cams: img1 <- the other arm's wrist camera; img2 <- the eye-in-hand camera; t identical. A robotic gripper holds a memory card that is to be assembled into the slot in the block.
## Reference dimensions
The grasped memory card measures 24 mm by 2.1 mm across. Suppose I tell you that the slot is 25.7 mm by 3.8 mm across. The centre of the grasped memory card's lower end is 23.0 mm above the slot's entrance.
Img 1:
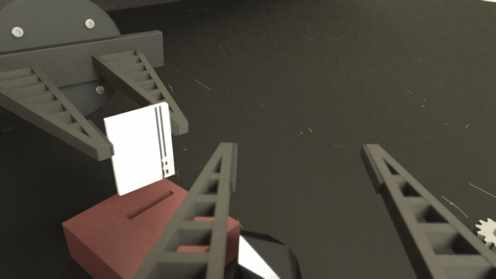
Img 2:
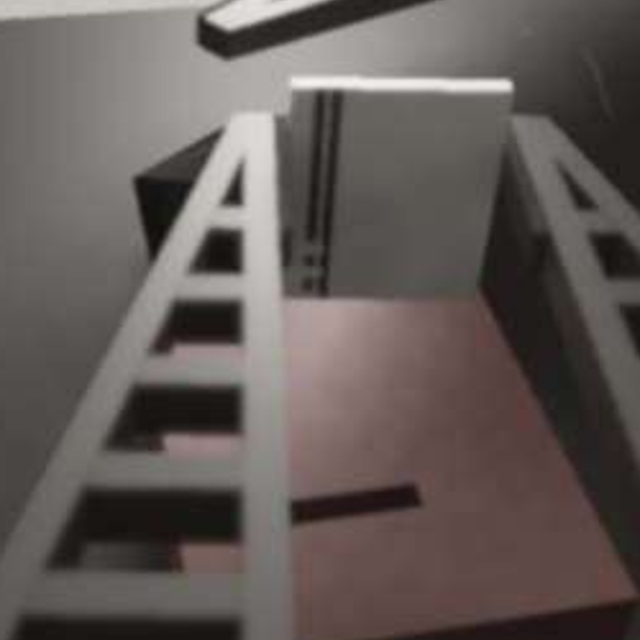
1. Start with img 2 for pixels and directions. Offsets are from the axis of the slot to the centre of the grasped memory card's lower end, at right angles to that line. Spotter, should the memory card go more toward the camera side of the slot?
Yes

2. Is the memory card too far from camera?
Yes

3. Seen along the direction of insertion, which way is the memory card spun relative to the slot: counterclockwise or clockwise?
It's spun clockwise.

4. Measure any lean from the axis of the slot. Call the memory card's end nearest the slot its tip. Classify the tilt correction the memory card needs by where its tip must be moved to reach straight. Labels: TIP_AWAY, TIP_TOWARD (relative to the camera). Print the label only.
TIP_TOWARD

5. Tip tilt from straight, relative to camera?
3° away from the camera.
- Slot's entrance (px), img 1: (150, 204)
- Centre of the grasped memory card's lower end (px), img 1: (147, 183)
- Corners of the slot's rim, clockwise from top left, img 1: (125, 216), (169, 189), (174, 193), (130, 219)
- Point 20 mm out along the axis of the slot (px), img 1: (146, 168)
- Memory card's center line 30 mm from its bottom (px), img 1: (137, 115)
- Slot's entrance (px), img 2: (321, 508)
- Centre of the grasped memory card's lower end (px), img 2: (376, 295)
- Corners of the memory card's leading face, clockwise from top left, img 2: (280, 287), (472, 290), (474, 302), (280, 299)
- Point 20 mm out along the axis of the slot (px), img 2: (330, 396)
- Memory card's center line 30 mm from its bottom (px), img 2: (399, 98)
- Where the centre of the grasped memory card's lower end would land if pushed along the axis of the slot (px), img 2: (363, 423)
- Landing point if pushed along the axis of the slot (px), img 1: (152, 226)

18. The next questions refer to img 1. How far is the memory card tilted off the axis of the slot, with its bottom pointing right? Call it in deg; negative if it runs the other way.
+1
